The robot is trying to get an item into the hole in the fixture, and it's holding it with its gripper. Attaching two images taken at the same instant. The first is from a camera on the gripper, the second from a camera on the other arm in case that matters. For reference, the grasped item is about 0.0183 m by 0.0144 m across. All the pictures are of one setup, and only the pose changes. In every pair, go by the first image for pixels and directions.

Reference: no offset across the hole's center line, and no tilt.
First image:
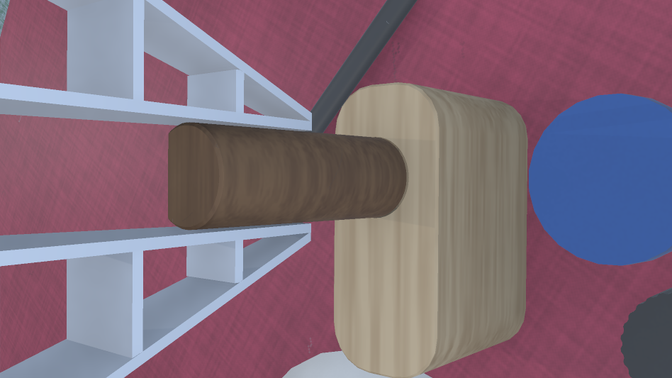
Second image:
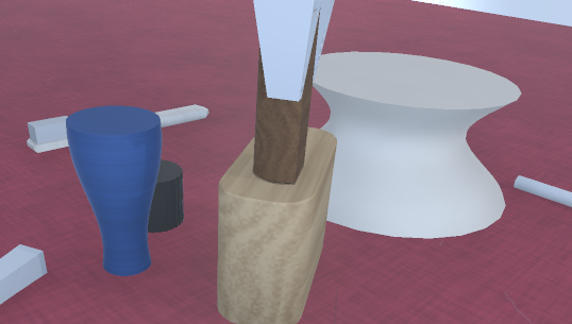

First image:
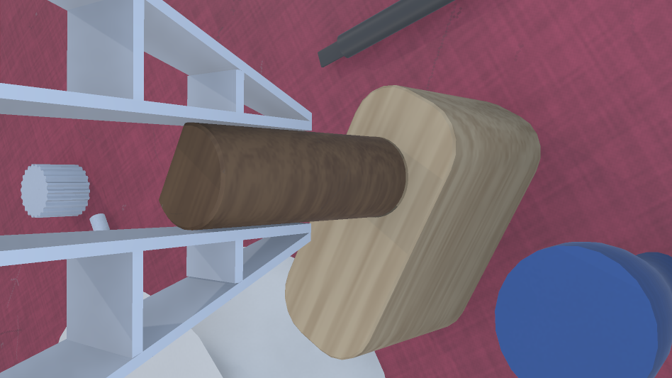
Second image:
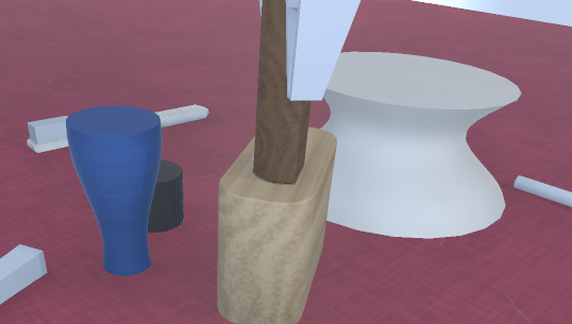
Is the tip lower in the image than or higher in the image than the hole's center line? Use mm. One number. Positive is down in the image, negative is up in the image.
0.0
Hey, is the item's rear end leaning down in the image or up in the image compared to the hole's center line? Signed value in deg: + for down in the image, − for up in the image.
-0.1
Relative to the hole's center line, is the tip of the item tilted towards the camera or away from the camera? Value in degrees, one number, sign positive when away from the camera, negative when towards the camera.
0.0
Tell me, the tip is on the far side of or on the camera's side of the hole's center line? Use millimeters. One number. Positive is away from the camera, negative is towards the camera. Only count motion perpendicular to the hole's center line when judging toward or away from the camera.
0.1
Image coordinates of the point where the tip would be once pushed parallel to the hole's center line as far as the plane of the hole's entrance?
(374, 176)
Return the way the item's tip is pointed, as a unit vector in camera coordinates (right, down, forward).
[0.63, -0.01, 0.78]
